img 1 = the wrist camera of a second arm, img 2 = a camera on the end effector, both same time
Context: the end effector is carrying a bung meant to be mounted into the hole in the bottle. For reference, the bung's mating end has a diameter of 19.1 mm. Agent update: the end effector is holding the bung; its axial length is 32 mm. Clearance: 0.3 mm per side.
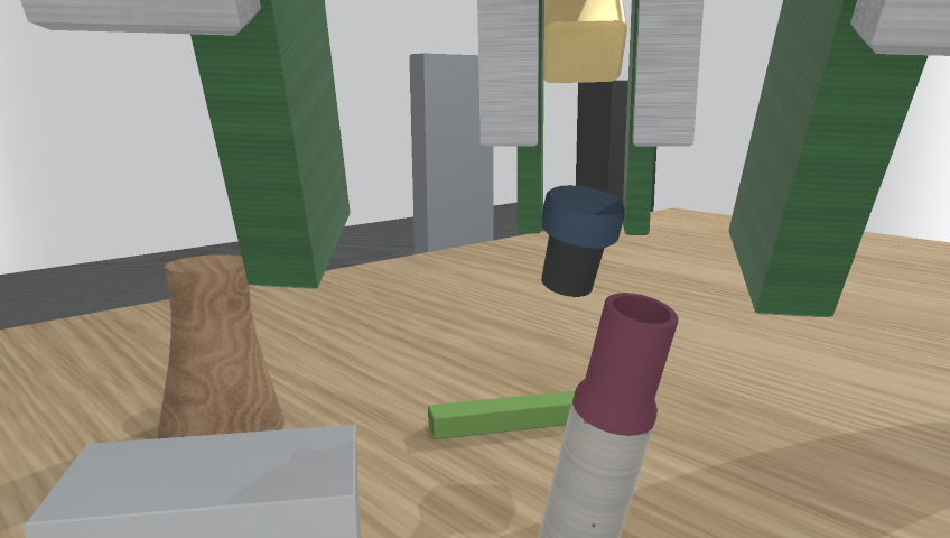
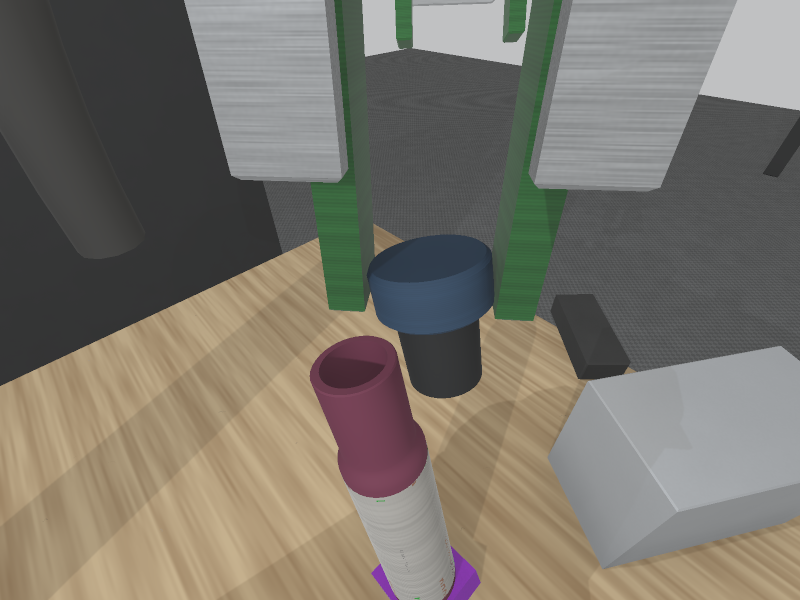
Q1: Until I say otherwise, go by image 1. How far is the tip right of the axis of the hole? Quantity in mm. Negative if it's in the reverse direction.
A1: -26.7

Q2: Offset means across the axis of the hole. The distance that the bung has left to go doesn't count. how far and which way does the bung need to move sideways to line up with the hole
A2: 26.7 mm right

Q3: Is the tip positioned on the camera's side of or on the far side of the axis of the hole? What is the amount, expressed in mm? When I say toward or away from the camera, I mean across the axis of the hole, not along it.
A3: Far side, 3.9 mm

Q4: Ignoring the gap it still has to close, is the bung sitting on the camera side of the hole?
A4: No

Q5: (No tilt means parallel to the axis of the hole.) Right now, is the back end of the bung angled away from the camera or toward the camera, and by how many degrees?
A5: Toward the camera, 3 degrees

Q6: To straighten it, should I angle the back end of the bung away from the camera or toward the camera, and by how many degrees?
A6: Away from the camera, 3 degrees
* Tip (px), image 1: (566, 283)
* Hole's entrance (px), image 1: (641, 309)
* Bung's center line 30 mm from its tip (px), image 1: (585, 204)
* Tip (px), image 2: (445, 372)
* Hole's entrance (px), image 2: (353, 362)
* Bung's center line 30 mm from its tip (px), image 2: (428, 263)
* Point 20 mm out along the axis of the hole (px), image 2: (333, 303)
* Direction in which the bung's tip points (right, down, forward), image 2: [0.18, 0.87, 0.47]
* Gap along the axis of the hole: 0.7 mm
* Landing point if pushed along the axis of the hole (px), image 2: (445, 374)
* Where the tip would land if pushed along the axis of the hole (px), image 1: (566, 285)

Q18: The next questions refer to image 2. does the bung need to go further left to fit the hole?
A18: yes

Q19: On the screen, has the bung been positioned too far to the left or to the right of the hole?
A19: It has been positioned too far to the right.
